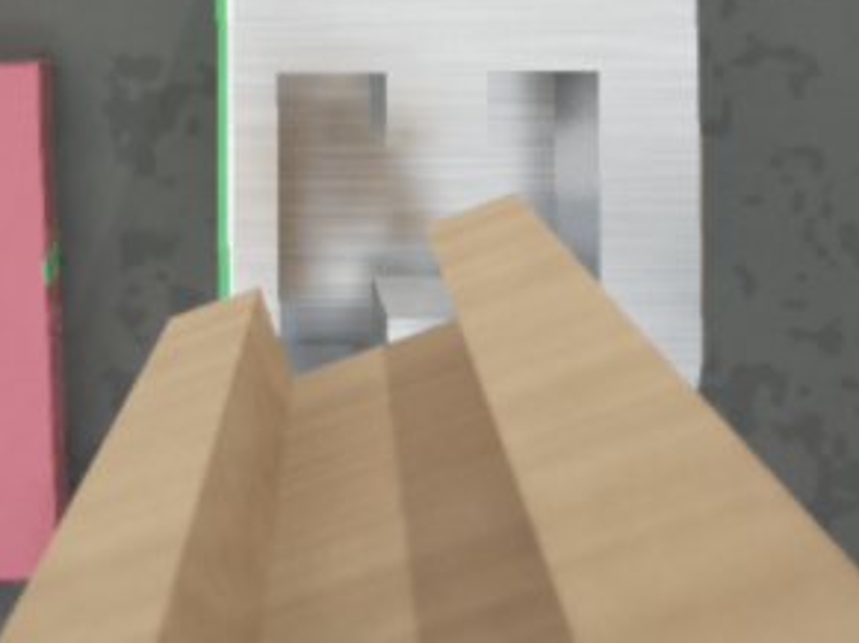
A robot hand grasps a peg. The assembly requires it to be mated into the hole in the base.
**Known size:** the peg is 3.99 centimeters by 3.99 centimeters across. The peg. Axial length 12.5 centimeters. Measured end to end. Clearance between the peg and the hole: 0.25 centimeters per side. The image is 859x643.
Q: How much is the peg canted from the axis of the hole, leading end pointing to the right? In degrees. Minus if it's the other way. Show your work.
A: Leading end at [409, 431]
30 mm back along its center line: [425, 536]
If it were straight, that would be at [447, 540]
The difference has a component of 21.2 px to the left
At about 11.69 px/mm, that's 21.2 / 11.69 = 1.8 mm
Its tail end leans asin(1.8 / 30) = 3° that way, so its leading end points to the right
So: 3

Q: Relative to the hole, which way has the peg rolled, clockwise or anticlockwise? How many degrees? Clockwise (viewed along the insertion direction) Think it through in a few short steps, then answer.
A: Across its leading end, its midline runs from [236, 492] to [586, 368]
Matched to the hole, that would run from [224, 426] to [599, 437]
So it's rolled about 21° anticlockwise
So: 21° anticlockwise

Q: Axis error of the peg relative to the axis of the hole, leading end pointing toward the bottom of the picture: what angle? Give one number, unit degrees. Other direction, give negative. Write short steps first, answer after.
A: Leading end at [409, 431]
30 mm back along its center line: [425, 536]
If it were straight, that would be at [447, 540]
The difference has a component of 3.5 px toward the top of the picture
At about 11.71 px/mm, that's 3.5 / 11.71 = 0.3 mm
Its tail end leans asin(0.3 / 30) = 1° that way, so its leading end points toward the bottom of the picture
So: 1

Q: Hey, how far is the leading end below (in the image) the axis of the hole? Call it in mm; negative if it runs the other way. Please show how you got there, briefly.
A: Leading end at [409, 431], hole at [438, 231]
Gap along the axis ≈ 46.8 mm
Pushed straight in, it lands at [373, 326]
Its miss has a component of 95.6 px toward the bottom of the picture
Scale that way ≈ 7.17 px/mm
Offset = 95.6 / 7.17 = 13.3 mm
So: 13.3

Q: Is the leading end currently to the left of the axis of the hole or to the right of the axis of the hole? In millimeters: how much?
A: 9.1 mm left
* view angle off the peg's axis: 17°
